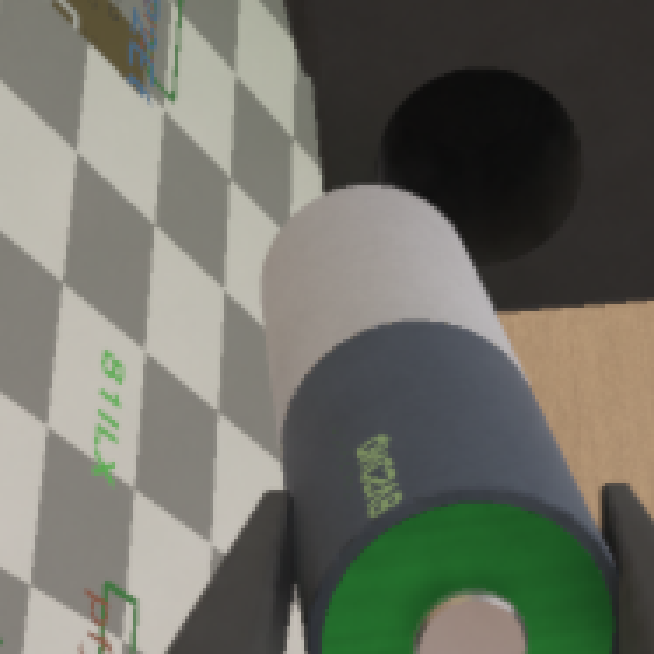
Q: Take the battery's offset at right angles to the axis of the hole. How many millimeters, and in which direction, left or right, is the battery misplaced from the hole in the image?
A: 12.4 mm, left
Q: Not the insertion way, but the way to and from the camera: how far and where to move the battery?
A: 7.9 mm closer to the camera
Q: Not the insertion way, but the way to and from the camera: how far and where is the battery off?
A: 7.9 mm too far from the camera
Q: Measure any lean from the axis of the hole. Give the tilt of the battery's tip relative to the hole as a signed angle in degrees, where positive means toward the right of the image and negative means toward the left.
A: -6°
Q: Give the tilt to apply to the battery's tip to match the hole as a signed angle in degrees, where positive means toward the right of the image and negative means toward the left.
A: +6°
